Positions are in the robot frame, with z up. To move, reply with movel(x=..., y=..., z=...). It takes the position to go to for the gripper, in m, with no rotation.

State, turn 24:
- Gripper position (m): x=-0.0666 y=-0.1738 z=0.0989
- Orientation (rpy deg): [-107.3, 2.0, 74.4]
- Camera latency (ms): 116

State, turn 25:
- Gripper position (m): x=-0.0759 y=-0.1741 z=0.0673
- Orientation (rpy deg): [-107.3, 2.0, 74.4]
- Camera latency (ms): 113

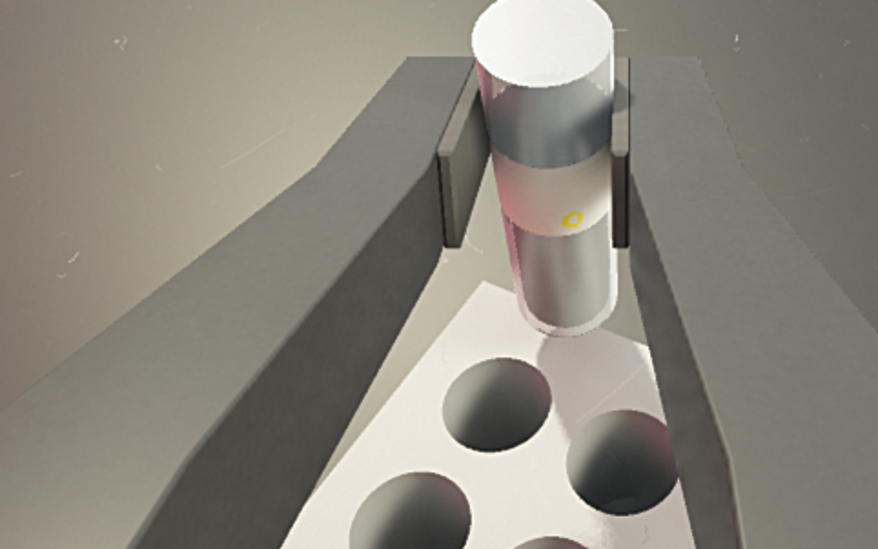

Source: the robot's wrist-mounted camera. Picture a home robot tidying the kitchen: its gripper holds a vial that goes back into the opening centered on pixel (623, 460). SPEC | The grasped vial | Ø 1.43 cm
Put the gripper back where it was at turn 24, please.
movel(x=-0.0666, y=-0.1738, z=0.0989)

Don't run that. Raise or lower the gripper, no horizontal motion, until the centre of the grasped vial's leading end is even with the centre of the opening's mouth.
movel(x=-0.0759, y=-0.1741, z=0.0614)
